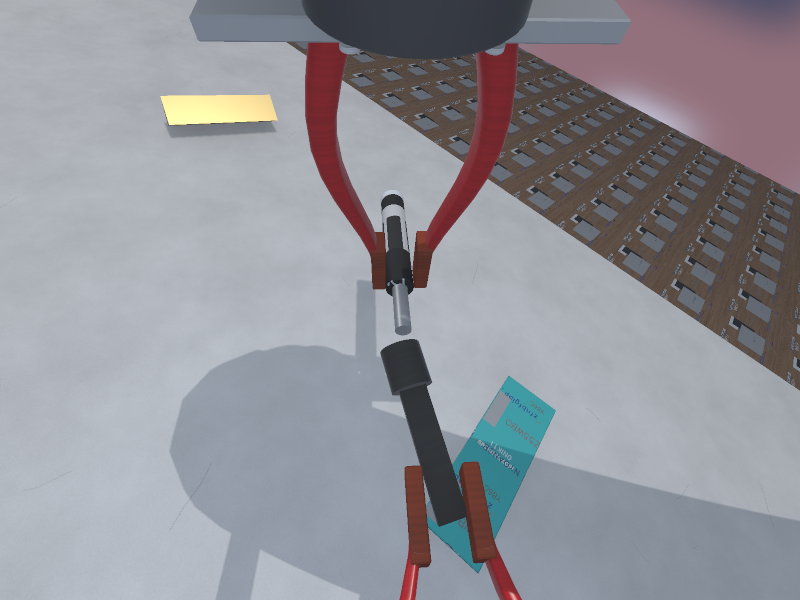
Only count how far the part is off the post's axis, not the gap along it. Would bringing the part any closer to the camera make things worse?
Yes

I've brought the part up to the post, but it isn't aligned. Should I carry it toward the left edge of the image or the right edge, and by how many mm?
The right edge, 3 mm

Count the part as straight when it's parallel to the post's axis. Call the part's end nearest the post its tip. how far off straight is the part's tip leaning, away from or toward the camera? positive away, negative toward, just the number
-17°

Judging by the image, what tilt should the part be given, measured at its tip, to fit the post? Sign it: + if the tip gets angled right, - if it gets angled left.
12°

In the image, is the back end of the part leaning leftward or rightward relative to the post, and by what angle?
Rightward, 12°

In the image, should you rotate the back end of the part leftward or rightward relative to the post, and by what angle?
Leftward, 12°
